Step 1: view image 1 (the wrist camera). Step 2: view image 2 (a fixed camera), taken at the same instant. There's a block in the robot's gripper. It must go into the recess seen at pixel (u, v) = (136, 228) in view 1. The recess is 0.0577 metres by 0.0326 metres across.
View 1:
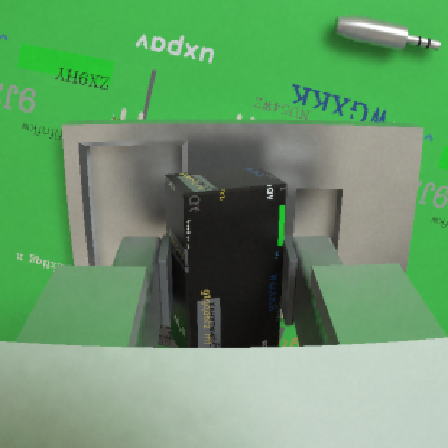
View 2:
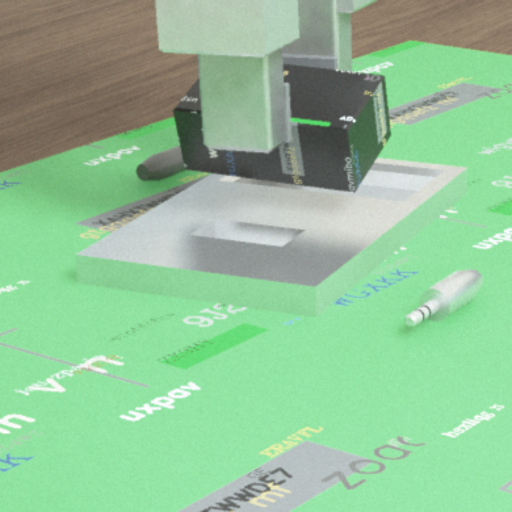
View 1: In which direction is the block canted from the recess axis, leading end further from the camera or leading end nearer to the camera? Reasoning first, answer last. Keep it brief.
Leading end at (212, 253)
20 mm back along its center line: (234, 278)
If it were straight, that would be at (212, 281)
The difference has a component of 5.2 px nearer to the camera
At about 3.1 px/mm, that's 5.2 / 3.1 = 1.7 mm
Its tail end leans asin(1.7 / 20) = 5° that way, so its leading end points further from the camera
So: further

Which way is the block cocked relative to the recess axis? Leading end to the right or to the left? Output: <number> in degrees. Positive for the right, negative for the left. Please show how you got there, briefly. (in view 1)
Leading end at (212, 253)
20 mm back along its center line: (234, 278)
If it were straight, that would be at (212, 281)
The difference has a component of 21.6 px to the right
At about 3.45 px/mm, that's 21.6 / 3.45 = 6.3 mm
Its tail end leans asin(6.3 / 20) = 18° that way, so its leading end points to the left
So: -18
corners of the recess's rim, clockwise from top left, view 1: (84, 147), (181, 146), (185, 302), (97, 301)
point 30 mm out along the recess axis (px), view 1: (122, 266)
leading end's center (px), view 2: (288, 154)
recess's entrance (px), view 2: (332, 175)
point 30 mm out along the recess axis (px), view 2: (332, 79)
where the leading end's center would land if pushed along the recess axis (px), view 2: (288, 196)
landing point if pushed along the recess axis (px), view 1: (212, 237)

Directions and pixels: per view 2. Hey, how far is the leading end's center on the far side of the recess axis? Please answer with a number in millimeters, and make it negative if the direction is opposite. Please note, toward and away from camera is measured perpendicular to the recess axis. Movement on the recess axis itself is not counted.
-22.8

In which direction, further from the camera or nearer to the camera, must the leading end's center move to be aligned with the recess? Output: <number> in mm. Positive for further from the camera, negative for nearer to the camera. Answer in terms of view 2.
22.8
